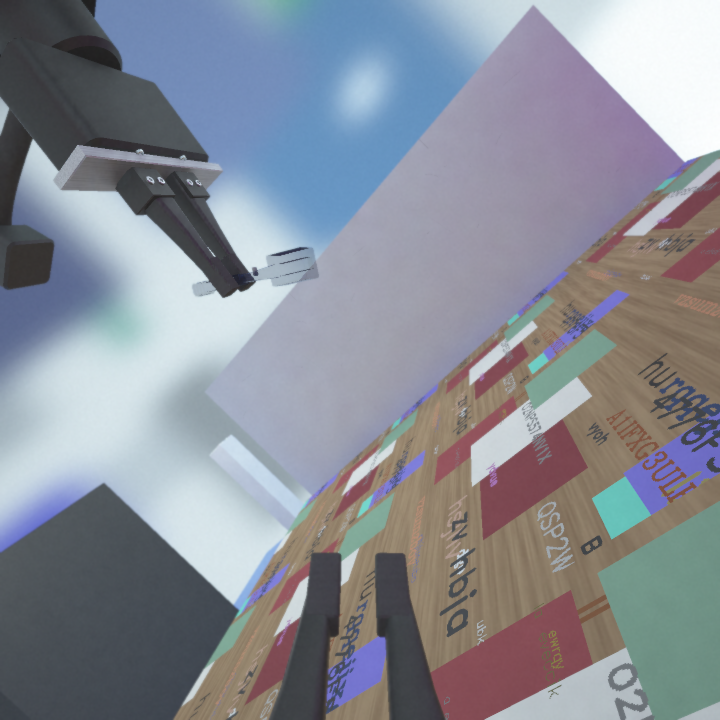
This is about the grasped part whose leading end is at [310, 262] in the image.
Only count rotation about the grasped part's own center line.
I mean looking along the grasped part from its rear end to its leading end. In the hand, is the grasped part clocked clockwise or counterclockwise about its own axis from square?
Counterclockwise
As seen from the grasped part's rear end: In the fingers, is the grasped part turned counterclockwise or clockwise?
Counterclockwise
